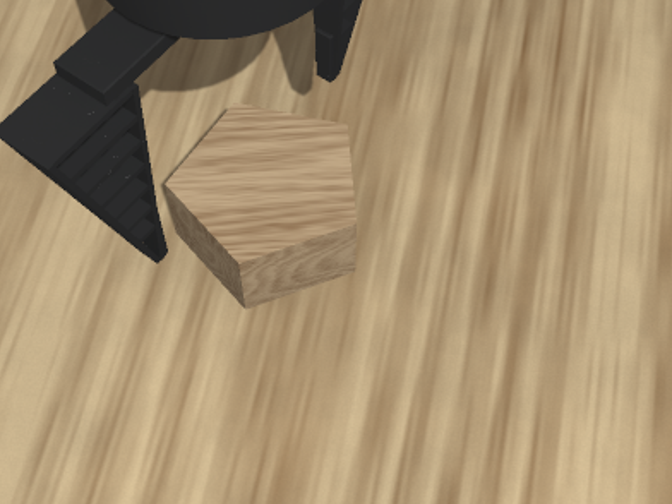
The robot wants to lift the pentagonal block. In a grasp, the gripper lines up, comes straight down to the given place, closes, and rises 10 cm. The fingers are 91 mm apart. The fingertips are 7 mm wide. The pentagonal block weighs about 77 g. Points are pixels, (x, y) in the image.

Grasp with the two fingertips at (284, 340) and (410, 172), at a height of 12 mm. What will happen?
A finger catches its edge, and pushes it aside.
